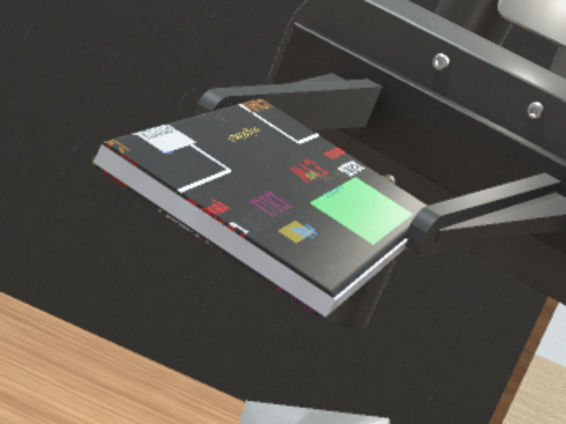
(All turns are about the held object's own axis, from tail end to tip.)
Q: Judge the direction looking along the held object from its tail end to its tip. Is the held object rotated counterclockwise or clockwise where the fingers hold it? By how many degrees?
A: 7 degrees counterclockwise
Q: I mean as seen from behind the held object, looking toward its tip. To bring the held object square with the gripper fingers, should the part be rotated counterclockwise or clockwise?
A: clockwise
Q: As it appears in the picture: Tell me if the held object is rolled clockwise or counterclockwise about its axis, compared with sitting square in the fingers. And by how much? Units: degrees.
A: 7 degrees clockwise
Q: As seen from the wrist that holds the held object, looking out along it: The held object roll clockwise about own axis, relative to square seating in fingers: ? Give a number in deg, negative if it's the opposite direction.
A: -7
